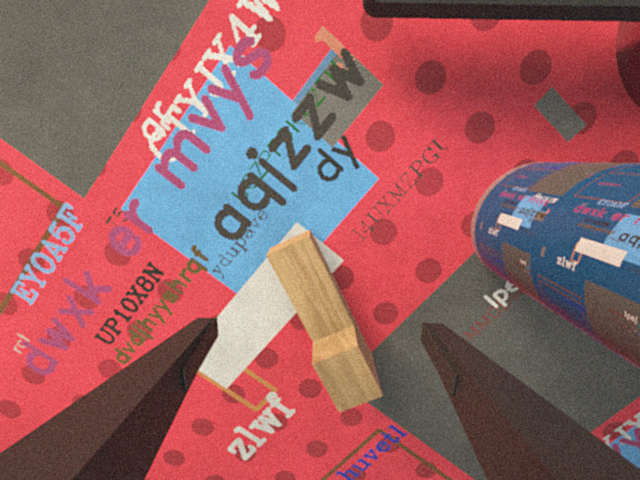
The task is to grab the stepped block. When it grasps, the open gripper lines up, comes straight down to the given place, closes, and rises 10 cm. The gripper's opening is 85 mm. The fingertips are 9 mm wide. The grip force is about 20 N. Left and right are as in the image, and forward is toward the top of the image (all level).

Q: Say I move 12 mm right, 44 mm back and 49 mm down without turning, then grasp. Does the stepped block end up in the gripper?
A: Yes.
